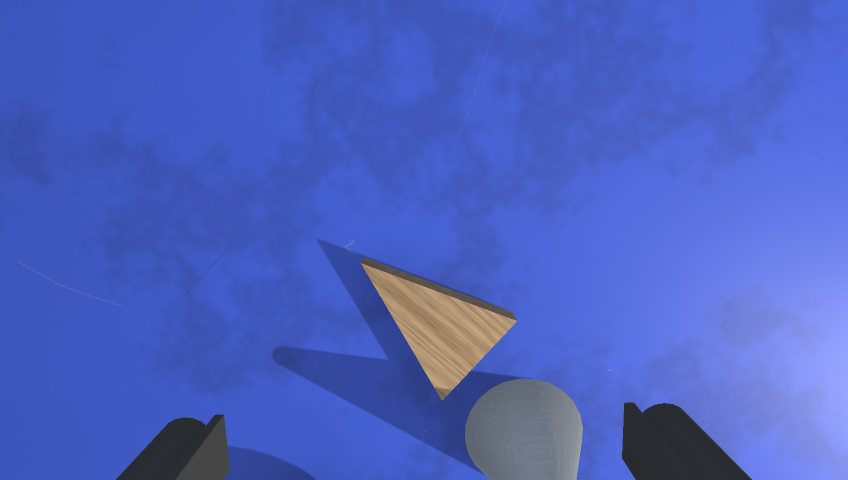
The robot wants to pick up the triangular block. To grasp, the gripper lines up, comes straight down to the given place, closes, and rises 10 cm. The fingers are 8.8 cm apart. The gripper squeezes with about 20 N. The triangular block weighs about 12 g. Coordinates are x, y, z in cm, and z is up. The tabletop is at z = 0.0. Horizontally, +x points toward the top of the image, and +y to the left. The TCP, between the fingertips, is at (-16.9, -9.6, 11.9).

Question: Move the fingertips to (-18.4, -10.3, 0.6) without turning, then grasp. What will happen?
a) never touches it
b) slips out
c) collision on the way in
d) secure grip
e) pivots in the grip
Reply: d

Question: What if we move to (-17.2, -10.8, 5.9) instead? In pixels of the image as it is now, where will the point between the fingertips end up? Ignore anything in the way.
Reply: (462, 346)

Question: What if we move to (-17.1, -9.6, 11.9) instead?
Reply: (424, 443)
